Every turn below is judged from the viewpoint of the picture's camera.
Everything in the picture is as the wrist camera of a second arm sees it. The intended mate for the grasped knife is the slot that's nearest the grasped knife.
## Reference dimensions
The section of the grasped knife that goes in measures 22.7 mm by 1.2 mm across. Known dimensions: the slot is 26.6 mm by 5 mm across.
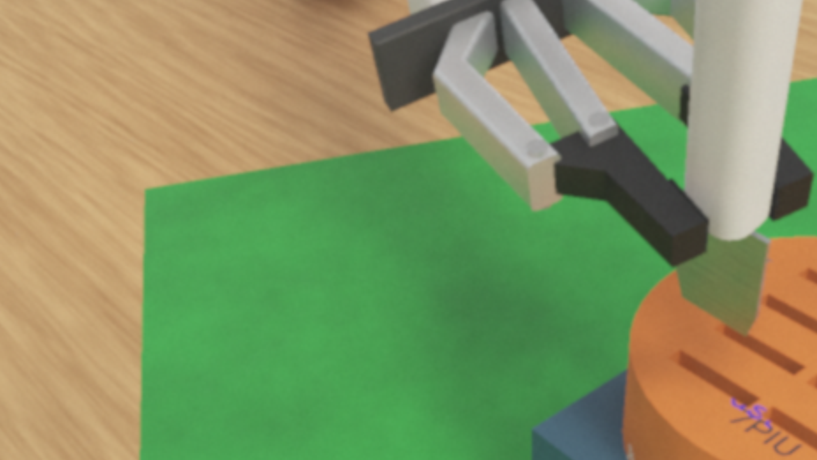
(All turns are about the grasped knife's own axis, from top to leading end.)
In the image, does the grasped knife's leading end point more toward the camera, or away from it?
away

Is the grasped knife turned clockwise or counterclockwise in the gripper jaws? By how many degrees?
18.8° counterclockwise
